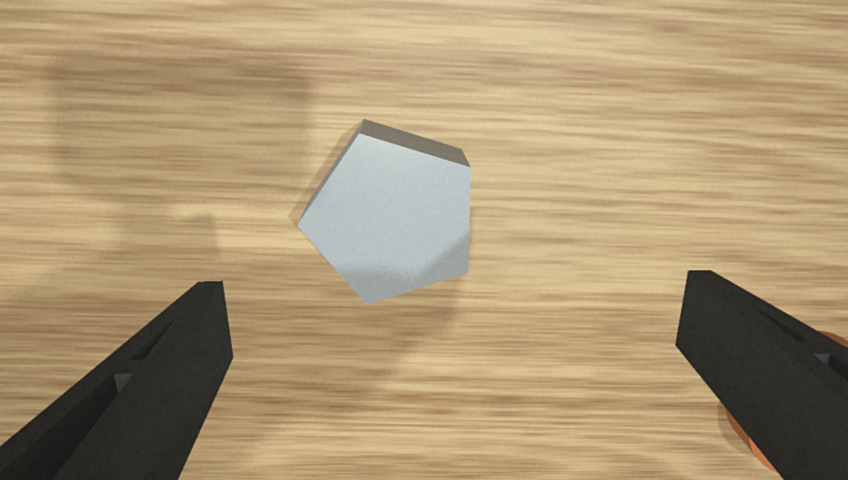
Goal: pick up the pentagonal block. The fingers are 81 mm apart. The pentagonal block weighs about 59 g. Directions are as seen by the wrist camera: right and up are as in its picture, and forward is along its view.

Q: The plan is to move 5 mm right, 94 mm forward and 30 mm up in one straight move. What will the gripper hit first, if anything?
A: The pentagonal block

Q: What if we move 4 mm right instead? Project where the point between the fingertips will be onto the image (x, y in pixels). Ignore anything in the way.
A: (482, 314)
